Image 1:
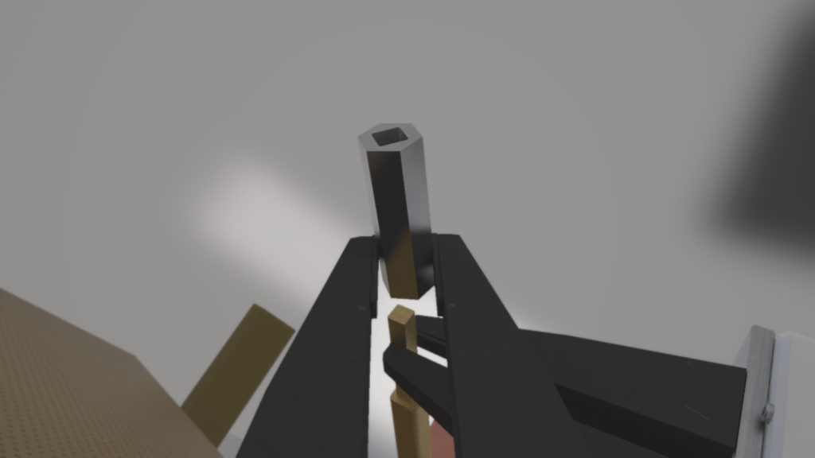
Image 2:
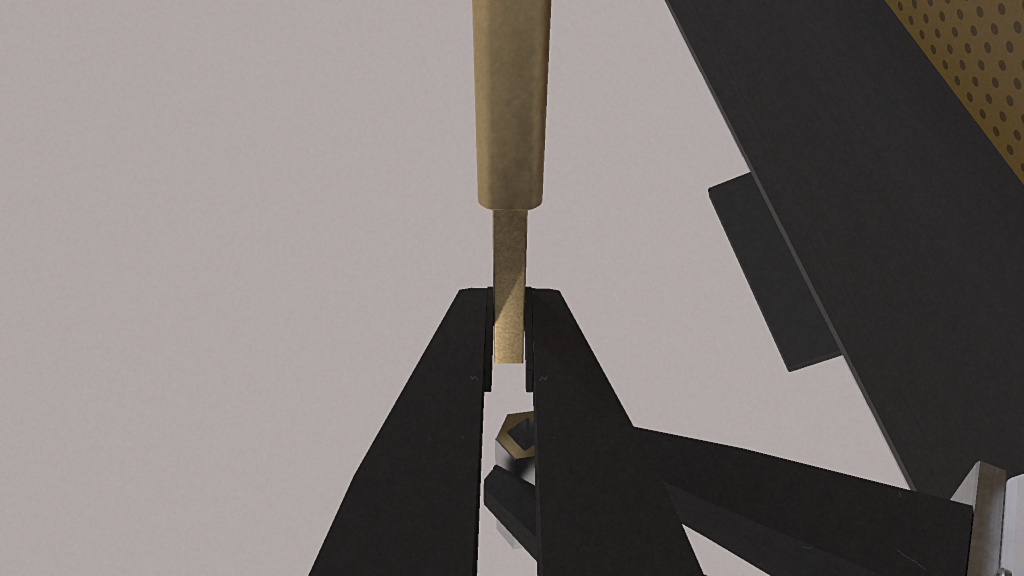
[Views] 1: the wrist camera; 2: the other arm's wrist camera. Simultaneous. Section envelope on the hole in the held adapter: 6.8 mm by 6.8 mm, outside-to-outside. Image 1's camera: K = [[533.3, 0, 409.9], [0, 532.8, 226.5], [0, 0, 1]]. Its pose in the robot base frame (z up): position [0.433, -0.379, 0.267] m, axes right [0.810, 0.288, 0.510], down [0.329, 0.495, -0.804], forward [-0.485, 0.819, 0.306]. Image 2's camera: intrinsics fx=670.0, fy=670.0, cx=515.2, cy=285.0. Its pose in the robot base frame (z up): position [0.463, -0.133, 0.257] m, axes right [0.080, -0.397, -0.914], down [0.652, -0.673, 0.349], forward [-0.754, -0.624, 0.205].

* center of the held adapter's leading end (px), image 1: (409, 283)
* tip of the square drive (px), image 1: (401, 314)
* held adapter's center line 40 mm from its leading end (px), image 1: (391, 153)
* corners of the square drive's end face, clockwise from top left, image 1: (397, 303), (415, 310), (404, 324), (386, 317)
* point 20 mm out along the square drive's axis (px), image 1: (396, 265)
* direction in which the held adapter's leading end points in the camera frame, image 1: [0.10, 0.79, 0.60]
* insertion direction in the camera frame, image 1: [0.05, 0.78, 0.62]
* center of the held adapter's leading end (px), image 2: (526, 433)
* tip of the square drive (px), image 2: (508, 352)
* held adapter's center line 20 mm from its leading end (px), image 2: (524, 479)
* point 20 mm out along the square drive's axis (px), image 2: (508, 410)
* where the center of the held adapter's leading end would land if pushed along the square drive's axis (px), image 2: (528, 376)
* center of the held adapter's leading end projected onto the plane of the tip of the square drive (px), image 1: (413, 331)
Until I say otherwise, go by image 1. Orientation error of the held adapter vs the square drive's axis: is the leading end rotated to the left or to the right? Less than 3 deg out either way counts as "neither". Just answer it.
neither
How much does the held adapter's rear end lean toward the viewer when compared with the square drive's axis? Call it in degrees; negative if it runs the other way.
-1
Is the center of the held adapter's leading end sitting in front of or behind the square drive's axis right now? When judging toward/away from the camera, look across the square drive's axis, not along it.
in front
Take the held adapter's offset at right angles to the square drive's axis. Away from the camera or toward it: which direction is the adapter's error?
Toward the camera.
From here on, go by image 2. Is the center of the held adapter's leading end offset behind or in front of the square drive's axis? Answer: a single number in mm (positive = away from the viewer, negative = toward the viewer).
-6.7
